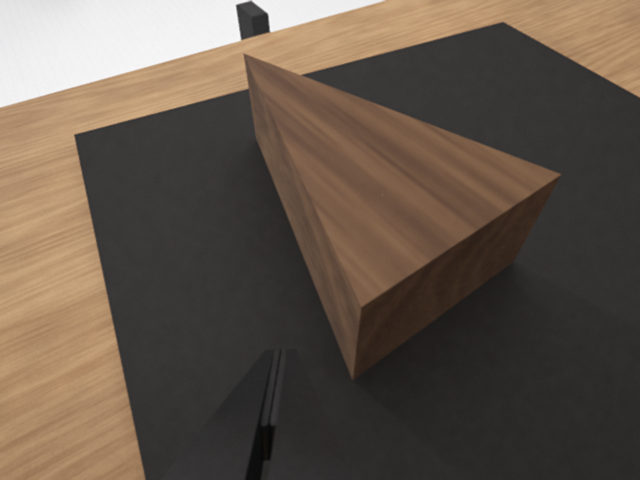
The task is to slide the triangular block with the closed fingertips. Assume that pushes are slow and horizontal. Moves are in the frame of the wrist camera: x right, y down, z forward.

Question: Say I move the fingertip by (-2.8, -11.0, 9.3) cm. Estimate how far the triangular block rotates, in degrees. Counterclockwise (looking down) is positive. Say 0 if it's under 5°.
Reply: 0
